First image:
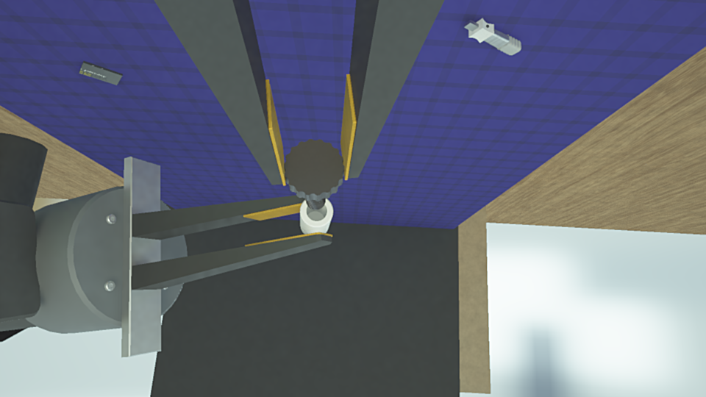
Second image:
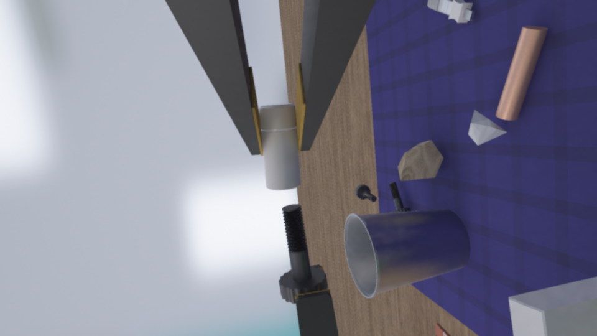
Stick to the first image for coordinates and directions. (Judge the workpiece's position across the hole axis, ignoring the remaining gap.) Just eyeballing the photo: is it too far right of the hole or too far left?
It's too far left.
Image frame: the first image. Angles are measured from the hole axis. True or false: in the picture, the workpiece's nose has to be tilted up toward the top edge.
True
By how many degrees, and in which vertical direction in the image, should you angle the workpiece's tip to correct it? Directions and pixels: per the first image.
4° up
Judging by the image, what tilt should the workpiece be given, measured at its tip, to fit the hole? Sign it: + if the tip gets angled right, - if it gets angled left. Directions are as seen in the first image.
-3°
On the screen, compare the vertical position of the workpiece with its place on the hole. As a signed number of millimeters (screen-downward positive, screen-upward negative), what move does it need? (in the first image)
+2.3 mm
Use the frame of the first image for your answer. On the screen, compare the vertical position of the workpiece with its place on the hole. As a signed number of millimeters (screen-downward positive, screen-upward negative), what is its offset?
-2.3 mm
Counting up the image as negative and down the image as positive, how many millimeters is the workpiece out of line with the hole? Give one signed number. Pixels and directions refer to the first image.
-2.3 mm
